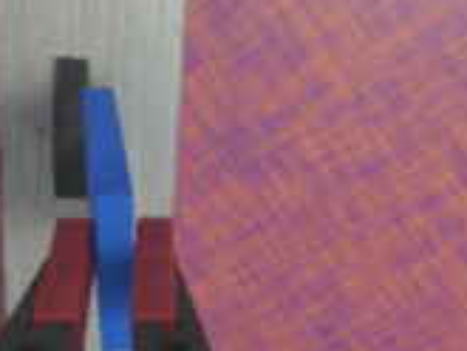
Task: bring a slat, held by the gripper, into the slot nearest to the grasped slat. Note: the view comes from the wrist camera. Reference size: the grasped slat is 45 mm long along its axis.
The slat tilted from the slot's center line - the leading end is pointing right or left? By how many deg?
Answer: 4.4° left
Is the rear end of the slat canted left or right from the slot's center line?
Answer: right
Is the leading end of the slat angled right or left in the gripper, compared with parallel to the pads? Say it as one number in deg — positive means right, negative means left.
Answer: -7.4
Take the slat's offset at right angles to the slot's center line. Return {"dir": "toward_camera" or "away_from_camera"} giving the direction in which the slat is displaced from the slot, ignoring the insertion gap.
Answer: {"dir": "away_from_camera"}
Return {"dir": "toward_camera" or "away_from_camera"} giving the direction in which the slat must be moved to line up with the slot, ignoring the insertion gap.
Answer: {"dir": "toward_camera"}
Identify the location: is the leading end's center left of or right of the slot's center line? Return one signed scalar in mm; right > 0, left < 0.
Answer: +7.2
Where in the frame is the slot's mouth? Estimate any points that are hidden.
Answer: (70, 130)
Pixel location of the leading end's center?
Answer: (100, 158)
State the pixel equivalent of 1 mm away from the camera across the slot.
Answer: 3.9
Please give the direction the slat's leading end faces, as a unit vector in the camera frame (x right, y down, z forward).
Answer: [-0.12, -0.45, 0.89]
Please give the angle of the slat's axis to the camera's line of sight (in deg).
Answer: 28.4
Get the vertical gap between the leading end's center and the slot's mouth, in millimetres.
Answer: 5.5
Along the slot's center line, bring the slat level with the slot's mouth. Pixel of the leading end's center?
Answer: (101, 147)
